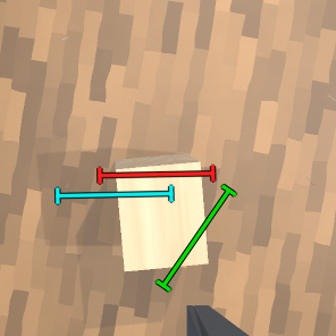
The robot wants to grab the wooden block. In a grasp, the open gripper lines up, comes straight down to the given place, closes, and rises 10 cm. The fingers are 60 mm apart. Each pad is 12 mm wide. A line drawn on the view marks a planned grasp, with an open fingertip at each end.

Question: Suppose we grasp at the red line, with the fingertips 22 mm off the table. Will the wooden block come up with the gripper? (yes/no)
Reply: yes
